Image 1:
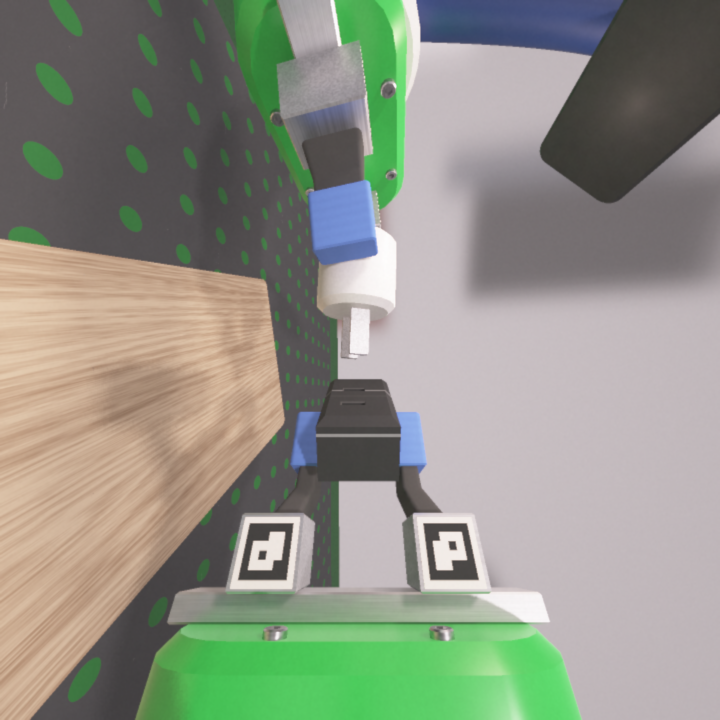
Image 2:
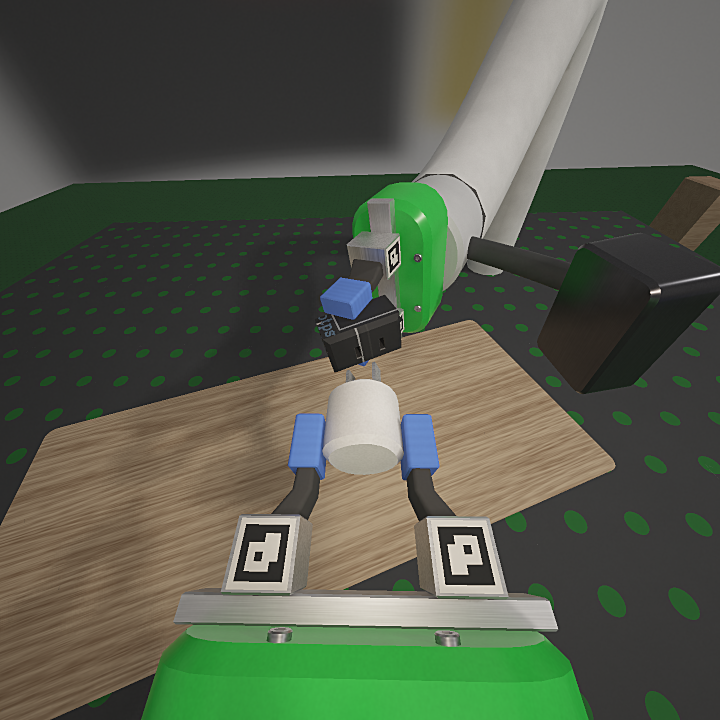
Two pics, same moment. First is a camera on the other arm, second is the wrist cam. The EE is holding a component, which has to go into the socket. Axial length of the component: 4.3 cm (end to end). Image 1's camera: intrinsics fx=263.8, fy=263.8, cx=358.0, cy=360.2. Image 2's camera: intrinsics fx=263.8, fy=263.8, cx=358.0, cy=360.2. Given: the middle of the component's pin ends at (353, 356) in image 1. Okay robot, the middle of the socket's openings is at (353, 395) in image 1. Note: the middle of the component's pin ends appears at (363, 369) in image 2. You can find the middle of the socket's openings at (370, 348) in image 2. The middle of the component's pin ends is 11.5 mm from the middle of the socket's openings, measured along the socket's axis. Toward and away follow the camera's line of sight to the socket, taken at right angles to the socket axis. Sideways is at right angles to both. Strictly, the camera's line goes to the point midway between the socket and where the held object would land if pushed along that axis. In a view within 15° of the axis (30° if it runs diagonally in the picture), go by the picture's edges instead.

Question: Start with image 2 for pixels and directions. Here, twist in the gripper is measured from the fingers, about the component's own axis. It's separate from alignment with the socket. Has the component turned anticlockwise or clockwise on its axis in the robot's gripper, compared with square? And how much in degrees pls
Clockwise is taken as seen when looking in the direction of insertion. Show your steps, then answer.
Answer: Across its tip, its midline runs from (349, 374) to (377, 365)
Square in the fingers, that would run from (347, 369) to (378, 369)
So it's rolled about 25° anticlockwise
Final answer: 25° anticlockwise
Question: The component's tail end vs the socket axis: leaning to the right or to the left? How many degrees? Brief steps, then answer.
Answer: Tip at (363, 369)
30 mm back along its center line: (363, 427)
If it were straight, that would be at (390, 422)
The difference has a component of 25.6 px to the left
At about 2.63 px/mm, that's 25.6 / 2.63 = 9.7 mm
Its tail end leans asin(9.7 / 30) = 19° that way, so its tip points to the right
Final answer: 19° left
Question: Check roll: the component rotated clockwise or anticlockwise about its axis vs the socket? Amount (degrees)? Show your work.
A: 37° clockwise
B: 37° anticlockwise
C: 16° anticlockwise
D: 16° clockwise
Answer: Across its tip, its midline runs from (349, 374) to (377, 365)
Matched to the socket, that would run from (348, 371) to (378, 368)
So it's rolled about 16° anticlockwise
Final answer: C
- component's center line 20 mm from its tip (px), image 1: (355, 302)
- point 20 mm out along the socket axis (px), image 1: (353, 336)
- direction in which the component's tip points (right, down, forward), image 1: [-0.04, 0.99, -0.11]
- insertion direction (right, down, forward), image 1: [0.00, 0.97, 0.24]
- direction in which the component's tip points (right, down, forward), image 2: [0.01, -0.70, 0.71]
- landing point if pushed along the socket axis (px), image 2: (355, 353)
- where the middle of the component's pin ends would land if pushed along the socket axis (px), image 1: (353, 387)
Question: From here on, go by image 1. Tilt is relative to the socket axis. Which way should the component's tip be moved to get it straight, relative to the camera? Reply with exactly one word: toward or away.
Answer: away
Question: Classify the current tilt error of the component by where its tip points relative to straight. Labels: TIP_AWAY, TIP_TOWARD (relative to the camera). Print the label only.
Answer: TIP_TOWARD
